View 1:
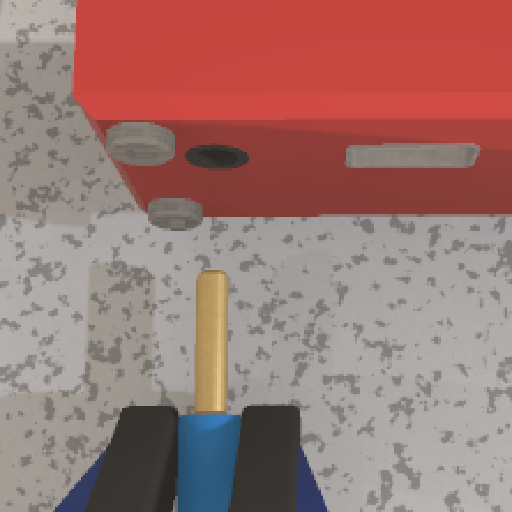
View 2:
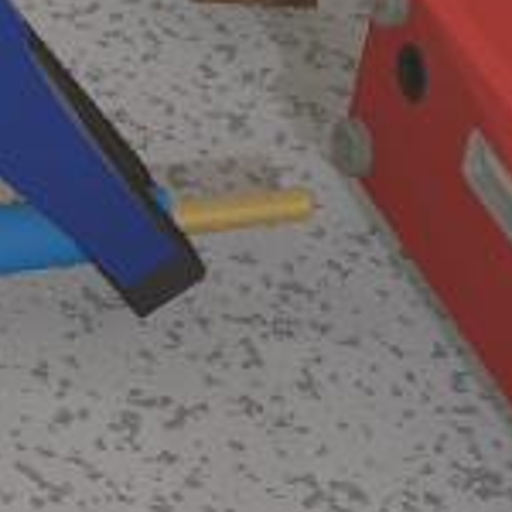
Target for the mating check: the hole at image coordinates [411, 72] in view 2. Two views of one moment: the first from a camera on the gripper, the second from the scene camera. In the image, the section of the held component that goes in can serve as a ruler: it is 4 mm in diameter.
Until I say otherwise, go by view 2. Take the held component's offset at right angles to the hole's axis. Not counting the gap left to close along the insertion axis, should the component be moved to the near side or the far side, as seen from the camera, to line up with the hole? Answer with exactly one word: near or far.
near
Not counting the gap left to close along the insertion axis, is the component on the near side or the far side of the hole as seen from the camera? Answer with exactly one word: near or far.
far
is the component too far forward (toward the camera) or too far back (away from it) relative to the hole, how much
too far back, 14.7 mm
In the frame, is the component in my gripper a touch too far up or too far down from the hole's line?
down
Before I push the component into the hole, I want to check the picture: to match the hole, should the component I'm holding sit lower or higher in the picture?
higher
